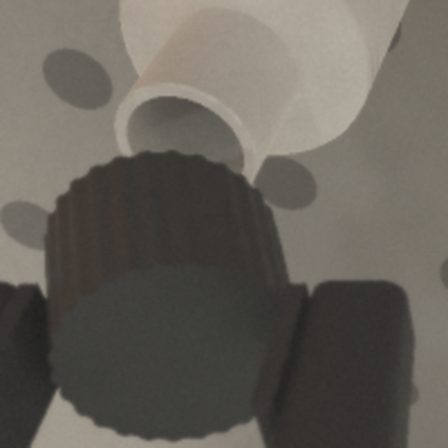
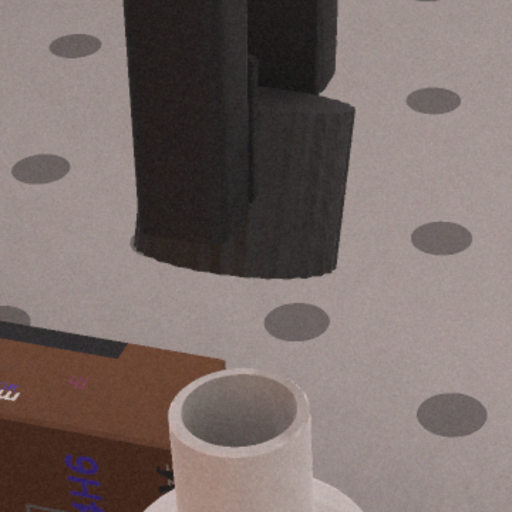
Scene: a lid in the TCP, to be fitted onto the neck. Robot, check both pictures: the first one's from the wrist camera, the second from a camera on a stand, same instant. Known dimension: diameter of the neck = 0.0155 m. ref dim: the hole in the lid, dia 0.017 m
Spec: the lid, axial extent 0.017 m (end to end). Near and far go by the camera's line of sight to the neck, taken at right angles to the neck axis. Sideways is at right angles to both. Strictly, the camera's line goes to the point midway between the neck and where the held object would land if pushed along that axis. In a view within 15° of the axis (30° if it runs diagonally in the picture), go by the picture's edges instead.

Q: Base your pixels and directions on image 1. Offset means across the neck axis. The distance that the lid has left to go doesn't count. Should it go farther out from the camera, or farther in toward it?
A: Farther out from the camera, 3.0 mm.

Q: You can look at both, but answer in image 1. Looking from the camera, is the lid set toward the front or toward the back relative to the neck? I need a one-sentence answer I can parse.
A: It is set toward the front.

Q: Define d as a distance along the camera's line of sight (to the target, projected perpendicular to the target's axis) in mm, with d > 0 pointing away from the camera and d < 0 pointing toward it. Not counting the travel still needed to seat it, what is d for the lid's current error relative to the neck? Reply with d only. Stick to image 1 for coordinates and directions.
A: -3.0

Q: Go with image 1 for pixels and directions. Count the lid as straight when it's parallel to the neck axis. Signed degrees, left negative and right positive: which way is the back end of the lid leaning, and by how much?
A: +20°

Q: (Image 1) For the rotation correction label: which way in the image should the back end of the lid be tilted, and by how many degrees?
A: Left, 20°

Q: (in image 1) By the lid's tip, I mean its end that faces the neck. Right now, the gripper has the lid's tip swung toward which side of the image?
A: Left

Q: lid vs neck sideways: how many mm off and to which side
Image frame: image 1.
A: 2.9 mm, right

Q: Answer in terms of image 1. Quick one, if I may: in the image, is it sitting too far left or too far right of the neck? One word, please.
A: right

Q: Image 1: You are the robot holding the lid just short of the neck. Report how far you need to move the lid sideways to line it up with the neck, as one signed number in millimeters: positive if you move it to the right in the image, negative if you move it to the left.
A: -2.9 mm
